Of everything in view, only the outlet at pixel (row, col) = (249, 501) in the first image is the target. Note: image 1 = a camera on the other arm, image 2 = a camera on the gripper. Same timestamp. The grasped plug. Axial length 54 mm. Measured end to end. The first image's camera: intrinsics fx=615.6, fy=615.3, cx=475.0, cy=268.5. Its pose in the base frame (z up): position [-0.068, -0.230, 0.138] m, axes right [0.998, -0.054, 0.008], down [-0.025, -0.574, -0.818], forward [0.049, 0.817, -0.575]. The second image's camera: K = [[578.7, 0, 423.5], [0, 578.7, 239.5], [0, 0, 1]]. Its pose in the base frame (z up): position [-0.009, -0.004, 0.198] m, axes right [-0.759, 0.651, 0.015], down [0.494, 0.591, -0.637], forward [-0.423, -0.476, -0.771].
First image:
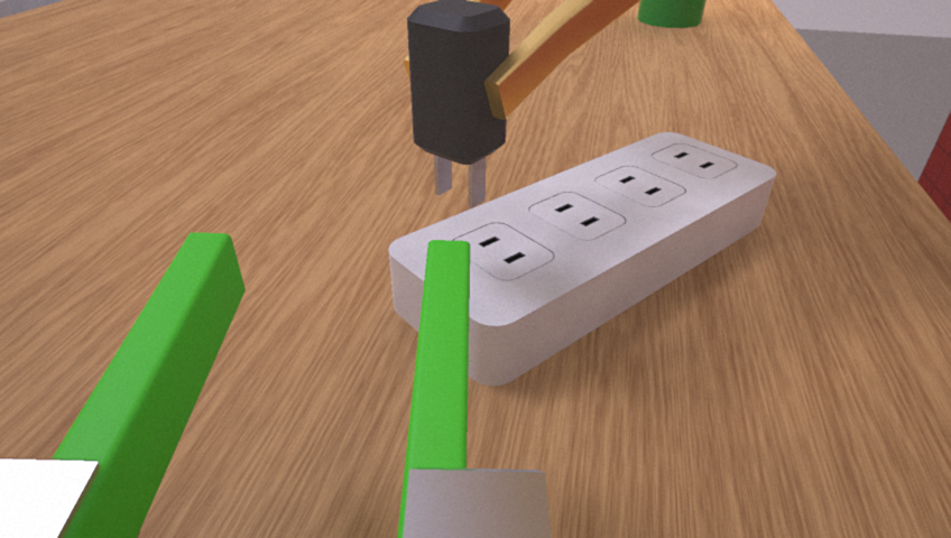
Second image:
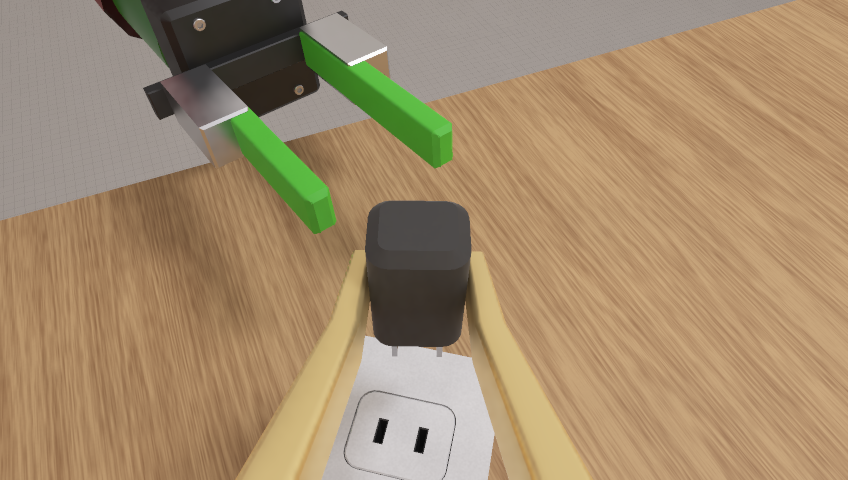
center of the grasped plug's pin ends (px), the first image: (460, 198)
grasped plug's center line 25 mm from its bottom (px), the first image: (459, 118)
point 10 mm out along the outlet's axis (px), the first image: (502, 224)
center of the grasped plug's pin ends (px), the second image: (417, 347)
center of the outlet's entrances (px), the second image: (400, 435)
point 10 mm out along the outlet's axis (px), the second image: (400, 422)
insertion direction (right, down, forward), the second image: [-0.02, 0.64, 0.77]
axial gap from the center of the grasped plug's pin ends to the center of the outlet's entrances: 25 mm
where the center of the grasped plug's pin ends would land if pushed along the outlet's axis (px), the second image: (416, 385)
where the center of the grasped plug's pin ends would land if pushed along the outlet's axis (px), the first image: (460, 266)
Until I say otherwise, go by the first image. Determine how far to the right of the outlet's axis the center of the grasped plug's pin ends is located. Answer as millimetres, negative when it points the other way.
-13
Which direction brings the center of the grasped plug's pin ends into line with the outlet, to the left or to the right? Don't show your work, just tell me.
right
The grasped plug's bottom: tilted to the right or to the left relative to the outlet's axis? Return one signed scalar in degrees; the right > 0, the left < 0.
0
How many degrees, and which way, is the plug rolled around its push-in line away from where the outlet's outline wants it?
12° counterclockwise.
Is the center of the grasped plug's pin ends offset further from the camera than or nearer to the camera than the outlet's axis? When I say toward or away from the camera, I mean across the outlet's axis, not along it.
nearer
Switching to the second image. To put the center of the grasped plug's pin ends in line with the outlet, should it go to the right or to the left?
left
